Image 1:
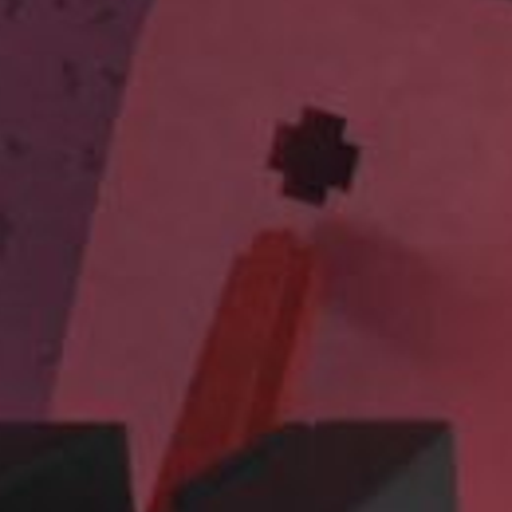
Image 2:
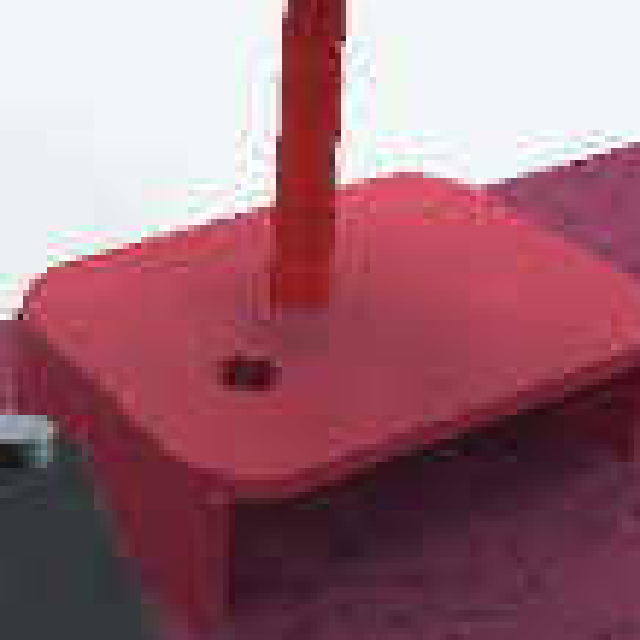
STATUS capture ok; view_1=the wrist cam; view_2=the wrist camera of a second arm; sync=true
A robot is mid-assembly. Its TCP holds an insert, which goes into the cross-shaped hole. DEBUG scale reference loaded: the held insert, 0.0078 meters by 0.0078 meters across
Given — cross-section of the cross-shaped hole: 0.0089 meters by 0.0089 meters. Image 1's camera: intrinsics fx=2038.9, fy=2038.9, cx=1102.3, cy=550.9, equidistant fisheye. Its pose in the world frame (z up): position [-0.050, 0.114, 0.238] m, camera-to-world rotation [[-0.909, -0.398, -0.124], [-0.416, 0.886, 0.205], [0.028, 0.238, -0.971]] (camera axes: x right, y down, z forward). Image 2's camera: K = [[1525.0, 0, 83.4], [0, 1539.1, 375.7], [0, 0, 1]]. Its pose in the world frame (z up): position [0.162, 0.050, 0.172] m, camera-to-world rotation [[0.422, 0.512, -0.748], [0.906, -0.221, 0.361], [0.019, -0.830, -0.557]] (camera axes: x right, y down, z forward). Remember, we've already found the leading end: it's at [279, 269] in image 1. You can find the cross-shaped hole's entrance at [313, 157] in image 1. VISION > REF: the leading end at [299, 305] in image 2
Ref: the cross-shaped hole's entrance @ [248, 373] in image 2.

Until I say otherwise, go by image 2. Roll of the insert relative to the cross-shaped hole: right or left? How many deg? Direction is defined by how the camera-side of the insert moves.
18.2 degrees right
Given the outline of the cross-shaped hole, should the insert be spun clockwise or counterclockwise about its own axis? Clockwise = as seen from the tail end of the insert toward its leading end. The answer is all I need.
clockwise
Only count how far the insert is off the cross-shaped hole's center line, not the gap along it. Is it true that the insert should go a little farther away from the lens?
No
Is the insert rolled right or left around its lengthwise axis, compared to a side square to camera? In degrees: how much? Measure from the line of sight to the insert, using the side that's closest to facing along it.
Can't tell exactly from this view: probably between 60.0 degrees left and 15.0 degrees left. A closer look or another angle would help.
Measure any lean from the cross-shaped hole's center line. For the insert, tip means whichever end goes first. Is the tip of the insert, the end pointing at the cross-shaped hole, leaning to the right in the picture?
Yes
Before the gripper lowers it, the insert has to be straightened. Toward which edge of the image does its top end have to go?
Right
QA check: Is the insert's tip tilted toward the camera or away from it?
The tip is tilted 20.2° toward the camera.
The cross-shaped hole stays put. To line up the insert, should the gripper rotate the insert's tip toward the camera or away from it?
Rotate the tip 20.2° away from the camera.
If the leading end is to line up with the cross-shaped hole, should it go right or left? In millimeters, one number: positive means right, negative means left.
-6.2
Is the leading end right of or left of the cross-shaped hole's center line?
right
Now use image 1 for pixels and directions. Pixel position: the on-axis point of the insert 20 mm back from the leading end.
[252, 355]
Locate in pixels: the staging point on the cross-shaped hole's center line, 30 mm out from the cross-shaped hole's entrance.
[187, 178]
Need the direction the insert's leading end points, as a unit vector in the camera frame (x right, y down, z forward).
[-0.25, -0.48, 0.84]
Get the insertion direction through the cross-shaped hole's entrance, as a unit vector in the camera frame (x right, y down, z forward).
[-0.03, -0.24, 0.97]
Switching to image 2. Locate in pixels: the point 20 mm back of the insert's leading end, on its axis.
[306, 162]
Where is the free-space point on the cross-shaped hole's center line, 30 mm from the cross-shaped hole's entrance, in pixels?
[266, 180]
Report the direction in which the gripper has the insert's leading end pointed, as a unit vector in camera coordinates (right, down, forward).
[-0.02, 0.97, 0.23]
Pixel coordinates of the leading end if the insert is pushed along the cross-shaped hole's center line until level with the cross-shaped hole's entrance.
[294, 348]
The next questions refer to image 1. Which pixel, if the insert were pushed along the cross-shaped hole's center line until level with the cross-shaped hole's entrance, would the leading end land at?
[306, 261]
